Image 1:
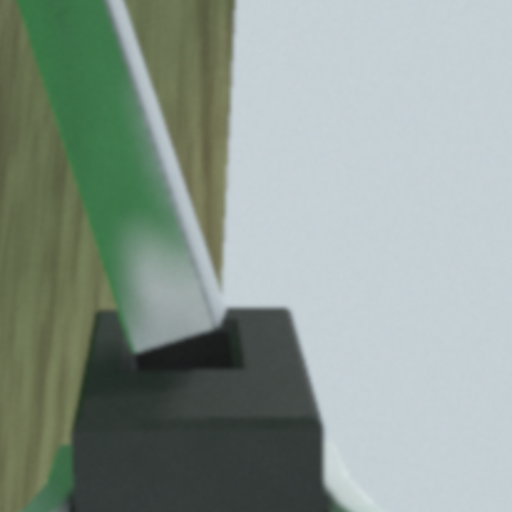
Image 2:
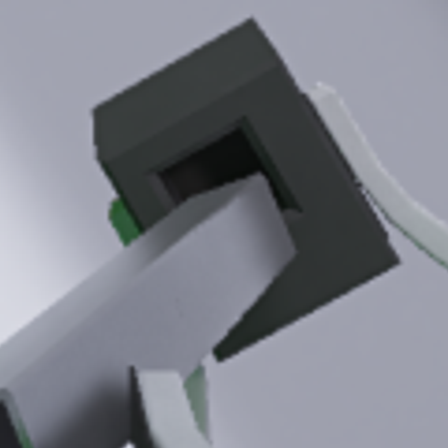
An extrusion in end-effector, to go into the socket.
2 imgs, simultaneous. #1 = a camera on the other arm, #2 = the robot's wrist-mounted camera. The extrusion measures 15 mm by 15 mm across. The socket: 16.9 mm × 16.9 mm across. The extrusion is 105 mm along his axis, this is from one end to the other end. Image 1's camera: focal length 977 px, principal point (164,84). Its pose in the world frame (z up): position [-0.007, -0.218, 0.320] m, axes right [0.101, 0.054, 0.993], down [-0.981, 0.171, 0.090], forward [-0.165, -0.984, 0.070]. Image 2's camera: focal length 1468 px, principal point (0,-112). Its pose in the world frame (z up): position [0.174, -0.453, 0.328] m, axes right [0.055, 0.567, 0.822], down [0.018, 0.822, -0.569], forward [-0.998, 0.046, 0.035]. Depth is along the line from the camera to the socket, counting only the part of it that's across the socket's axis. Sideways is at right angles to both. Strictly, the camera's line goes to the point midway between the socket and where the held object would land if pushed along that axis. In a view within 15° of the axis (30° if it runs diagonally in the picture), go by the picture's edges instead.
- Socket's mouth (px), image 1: (181,343)
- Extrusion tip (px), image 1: (180,330)
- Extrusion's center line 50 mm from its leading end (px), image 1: (86,45)
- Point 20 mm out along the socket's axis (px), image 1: (179,231)
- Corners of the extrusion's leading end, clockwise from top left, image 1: (145,333), (226,307), (218,326), (130,354)
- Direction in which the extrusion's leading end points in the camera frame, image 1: [0.32, 0.95, -0.07]
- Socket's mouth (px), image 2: (223,193)
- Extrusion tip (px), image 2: (240,227)
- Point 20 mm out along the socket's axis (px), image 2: (237,230)
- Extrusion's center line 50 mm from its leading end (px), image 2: (145,316)
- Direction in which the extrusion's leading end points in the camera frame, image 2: [0.42, -0.04, 0.91]
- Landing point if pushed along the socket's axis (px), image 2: (237,219)
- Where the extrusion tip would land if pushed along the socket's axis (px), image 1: (180,356)
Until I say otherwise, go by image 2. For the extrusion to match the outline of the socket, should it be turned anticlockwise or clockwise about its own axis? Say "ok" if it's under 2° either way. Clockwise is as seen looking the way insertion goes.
Anticlockwise
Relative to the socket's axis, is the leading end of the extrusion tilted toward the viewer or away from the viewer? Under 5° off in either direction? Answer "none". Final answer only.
Away
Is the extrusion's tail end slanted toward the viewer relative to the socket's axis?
Yes
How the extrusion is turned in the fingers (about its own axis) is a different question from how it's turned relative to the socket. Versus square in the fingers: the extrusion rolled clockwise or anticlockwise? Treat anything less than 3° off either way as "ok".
Anticlockwise
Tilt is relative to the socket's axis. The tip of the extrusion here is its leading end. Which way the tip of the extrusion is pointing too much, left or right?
It points too much to the right.
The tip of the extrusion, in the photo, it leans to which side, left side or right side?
right
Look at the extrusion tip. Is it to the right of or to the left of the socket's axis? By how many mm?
Right, 1 mm
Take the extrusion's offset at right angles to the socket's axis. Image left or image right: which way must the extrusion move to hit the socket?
Image left
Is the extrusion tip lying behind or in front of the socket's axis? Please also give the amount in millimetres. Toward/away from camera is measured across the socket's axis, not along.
Behind, 5 mm
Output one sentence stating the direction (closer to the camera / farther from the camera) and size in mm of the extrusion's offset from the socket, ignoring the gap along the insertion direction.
The extrusion is 5 mm farther from the camera.
